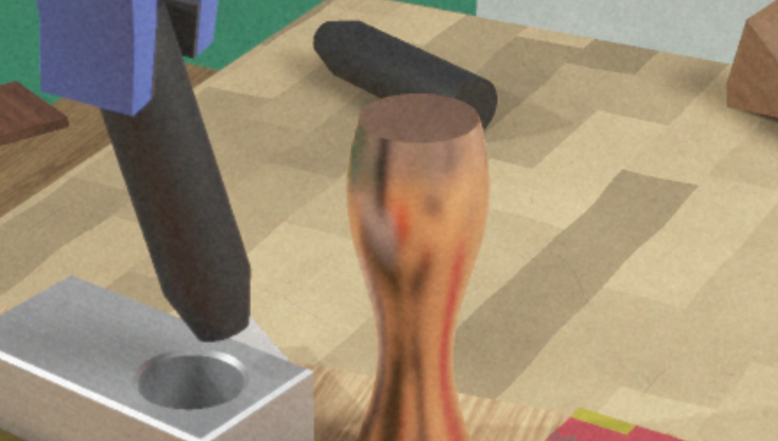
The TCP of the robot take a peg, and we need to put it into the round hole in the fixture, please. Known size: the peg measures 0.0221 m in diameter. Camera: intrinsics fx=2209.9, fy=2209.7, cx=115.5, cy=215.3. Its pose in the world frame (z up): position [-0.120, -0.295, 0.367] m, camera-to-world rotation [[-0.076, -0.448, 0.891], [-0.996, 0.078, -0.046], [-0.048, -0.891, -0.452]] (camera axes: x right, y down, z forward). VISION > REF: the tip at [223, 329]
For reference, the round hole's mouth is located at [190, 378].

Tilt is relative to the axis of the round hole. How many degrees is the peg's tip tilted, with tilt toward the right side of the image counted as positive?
15°
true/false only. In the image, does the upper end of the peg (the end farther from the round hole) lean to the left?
true
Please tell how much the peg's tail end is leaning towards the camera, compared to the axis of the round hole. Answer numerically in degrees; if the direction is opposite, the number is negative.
-7
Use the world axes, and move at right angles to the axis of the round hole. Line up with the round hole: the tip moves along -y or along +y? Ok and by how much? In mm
+y, 9 mm
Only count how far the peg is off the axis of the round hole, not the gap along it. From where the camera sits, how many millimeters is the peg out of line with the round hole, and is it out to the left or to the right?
8 mm, to the right
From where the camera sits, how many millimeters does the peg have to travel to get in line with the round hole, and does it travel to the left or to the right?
8 mm, to the left
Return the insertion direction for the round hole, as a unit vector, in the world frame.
[0.00, 0.00, -1.00]
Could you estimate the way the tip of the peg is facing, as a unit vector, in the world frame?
[-0.15, -0.25, -0.96]
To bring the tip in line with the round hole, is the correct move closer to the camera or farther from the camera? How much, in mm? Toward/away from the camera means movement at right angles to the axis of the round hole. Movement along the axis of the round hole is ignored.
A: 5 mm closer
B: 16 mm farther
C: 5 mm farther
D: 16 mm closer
A
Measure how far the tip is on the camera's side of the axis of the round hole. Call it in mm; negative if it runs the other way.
-5
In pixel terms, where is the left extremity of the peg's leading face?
[196, 336]
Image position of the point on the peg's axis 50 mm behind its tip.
[160, 140]
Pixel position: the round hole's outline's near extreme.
[191, 407]
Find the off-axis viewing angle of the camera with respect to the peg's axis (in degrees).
68°
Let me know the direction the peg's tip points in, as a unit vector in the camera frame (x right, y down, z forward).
[0.31, 0.90, 0.31]
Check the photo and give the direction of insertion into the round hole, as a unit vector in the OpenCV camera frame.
[0.05, 0.89, 0.45]
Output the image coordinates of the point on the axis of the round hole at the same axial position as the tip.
[189, 340]
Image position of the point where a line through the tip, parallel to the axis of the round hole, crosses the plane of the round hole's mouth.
[224, 367]
